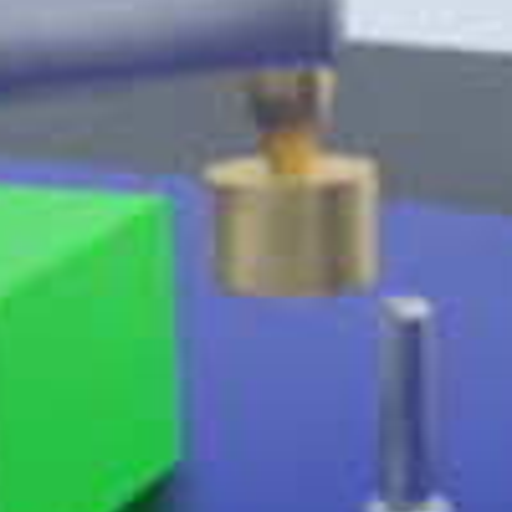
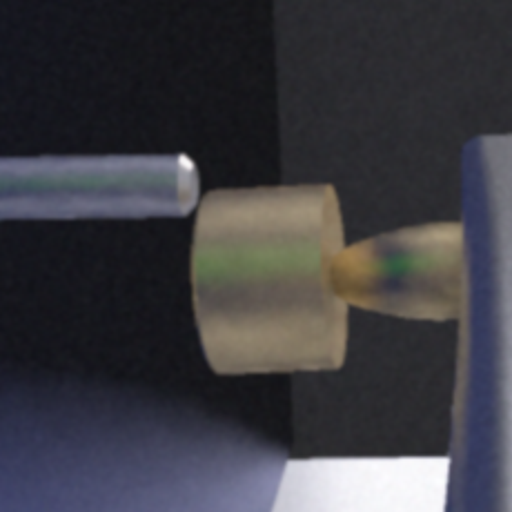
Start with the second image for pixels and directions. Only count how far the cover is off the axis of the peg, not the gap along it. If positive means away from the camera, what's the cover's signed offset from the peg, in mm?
-6 mm
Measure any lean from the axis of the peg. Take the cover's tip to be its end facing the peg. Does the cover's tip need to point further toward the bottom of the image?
No
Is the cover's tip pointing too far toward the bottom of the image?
Yes
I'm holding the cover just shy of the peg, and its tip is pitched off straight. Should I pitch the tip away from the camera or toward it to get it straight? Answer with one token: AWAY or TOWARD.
TOWARD
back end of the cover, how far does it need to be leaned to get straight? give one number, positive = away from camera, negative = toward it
+2°
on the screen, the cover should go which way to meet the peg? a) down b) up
b
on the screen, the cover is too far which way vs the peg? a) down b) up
a
